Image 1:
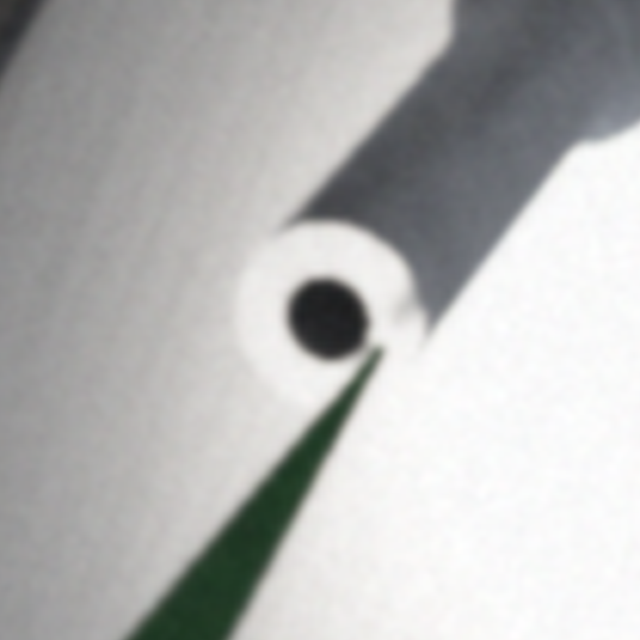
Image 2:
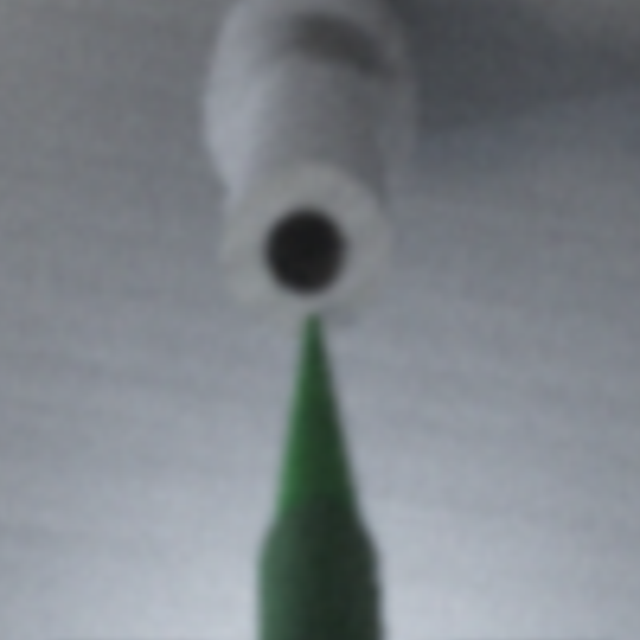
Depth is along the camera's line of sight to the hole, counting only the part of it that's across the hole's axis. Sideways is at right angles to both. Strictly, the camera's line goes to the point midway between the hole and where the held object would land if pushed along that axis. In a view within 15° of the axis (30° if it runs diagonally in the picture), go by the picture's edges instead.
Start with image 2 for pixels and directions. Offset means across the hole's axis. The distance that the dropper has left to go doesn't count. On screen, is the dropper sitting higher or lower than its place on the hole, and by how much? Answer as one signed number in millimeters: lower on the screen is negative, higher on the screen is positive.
-4.1 mm

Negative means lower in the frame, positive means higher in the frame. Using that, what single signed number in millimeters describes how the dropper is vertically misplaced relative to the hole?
-4.1 mm

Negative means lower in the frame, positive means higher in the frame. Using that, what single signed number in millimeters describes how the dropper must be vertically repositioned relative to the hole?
+4.1 mm

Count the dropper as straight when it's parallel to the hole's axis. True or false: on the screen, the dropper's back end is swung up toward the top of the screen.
False

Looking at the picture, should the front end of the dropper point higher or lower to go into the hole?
lower

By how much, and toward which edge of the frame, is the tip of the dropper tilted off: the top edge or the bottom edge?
2° toward the top edge
